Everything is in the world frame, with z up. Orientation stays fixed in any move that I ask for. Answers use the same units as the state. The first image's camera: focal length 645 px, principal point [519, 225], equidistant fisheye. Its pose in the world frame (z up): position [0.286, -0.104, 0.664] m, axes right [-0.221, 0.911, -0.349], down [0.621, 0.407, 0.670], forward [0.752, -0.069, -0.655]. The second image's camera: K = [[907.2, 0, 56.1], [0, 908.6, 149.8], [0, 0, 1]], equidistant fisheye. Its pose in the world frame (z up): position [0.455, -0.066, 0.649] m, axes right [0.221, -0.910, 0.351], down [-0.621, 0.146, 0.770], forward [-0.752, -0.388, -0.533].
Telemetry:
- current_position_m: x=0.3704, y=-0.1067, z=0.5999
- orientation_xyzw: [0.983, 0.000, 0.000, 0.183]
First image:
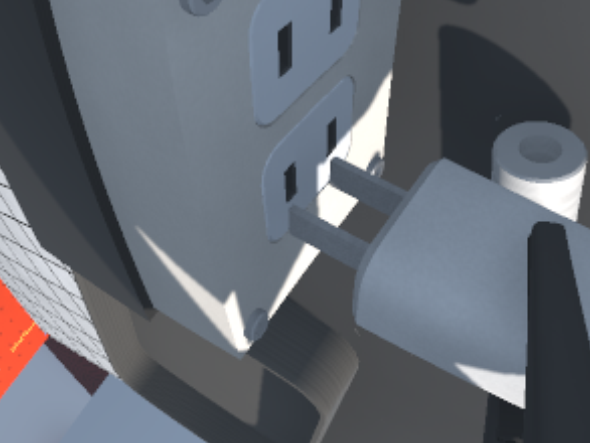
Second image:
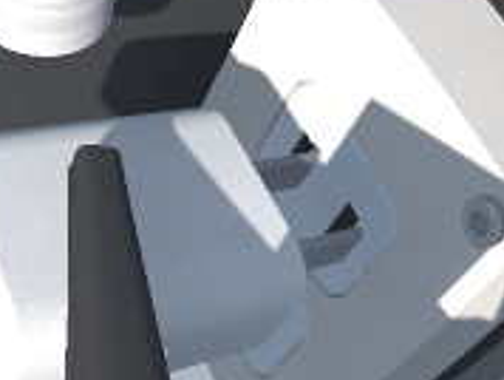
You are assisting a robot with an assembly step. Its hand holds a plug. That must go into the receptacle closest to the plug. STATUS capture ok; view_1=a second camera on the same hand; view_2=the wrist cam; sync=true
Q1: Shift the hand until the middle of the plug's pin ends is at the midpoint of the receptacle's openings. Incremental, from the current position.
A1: x=-0.0030, y=-0.0026, z=-0.0043
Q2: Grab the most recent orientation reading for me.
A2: [0.983, 0.000, 0.000, 0.183]
